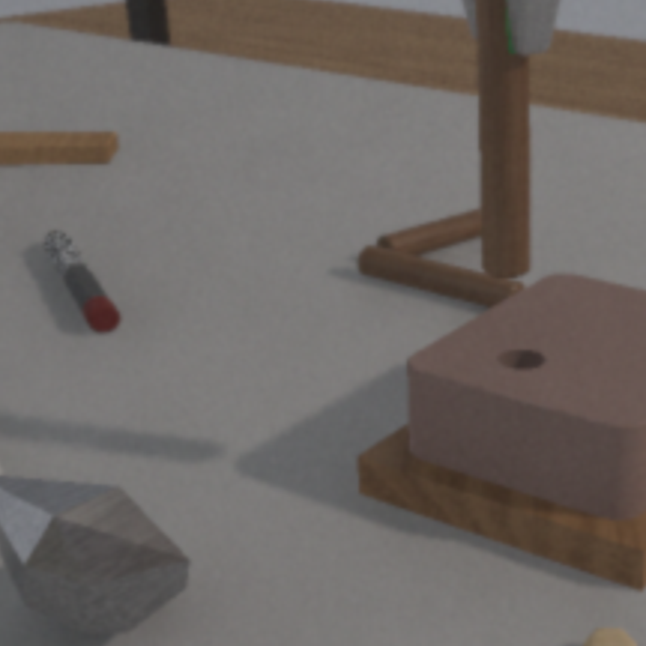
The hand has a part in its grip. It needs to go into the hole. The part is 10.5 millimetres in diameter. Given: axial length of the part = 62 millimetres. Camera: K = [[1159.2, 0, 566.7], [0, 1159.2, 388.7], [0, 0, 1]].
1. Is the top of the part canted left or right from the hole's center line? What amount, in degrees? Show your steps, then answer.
Tip at (506, 272)
50 mm back along its center line: (502, 31)
If it were straight, that would be at (509, 33)
The difference has a component of 6.9 px left
At about 5.06 px/mm, that's 6.9 / 5.06 = 1.4 mm
Its top leans asin(1.4 / 50) = 2° that way, so its tip points right
=> left, 2°
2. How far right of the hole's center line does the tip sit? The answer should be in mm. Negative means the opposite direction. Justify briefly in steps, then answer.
Tip at (506, 272), hole at (521, 359)
Gap along the axis ≈ 21.7 mm
Pushed straight in, it lands at (505, 363)
Its miss has a component of 15.9 px left
Scale that way ≈ 4.44 px/mm
Offset = 15.9 / 4.44 = 3.6 mm
=> -3.6
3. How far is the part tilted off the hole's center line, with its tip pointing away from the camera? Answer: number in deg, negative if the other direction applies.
-3
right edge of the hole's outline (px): (545, 359)
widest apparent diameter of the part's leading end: 40 px
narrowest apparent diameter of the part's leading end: 12 px
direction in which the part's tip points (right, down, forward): [-0.01, 0.92, 0.40]
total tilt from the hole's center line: 3°
